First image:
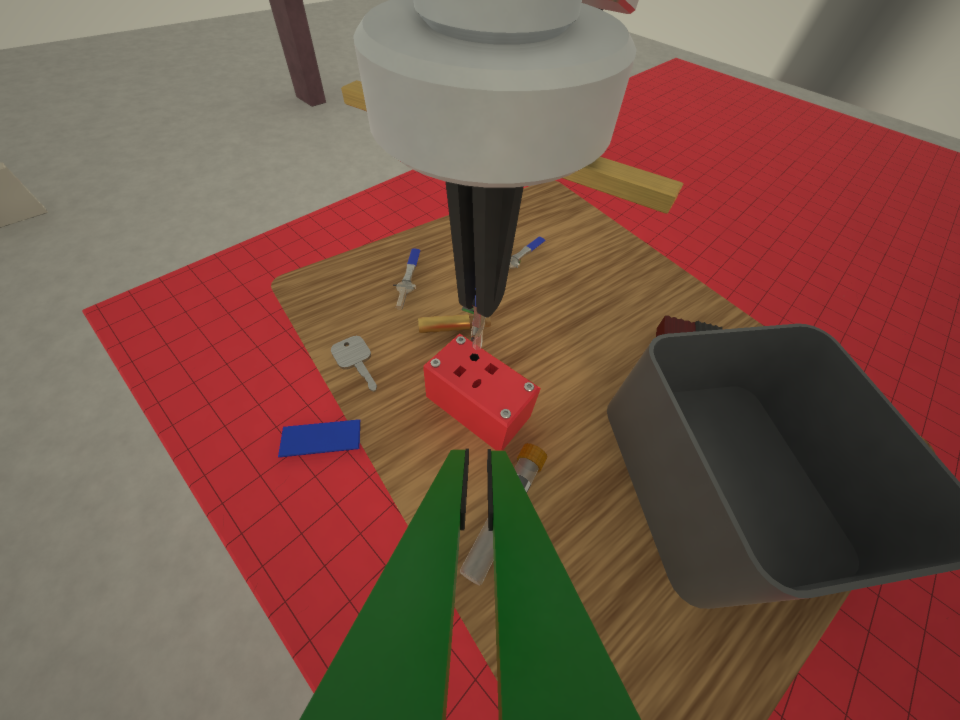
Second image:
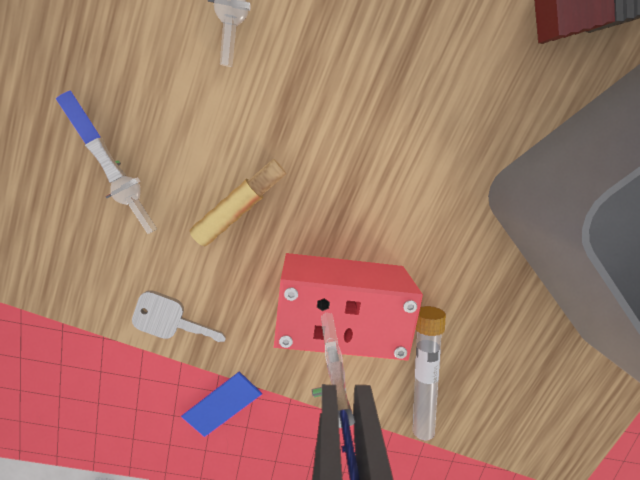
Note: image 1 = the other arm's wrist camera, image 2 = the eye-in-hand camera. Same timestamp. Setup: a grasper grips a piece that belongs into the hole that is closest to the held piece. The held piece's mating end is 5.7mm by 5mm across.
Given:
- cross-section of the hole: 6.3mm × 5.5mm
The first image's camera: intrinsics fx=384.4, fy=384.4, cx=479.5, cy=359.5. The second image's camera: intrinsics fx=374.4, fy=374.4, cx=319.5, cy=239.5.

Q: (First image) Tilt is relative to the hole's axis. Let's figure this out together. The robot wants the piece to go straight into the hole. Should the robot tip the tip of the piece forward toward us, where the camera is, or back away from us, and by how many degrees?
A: Forward toward us, 11 degrees.
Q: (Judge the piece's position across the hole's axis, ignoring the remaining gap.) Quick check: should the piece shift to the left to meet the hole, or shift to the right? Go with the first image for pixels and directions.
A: It should shift to the left.
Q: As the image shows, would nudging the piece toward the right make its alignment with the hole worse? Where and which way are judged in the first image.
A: Yes
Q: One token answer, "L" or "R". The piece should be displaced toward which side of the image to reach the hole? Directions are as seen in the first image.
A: L
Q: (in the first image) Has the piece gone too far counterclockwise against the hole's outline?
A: Yes
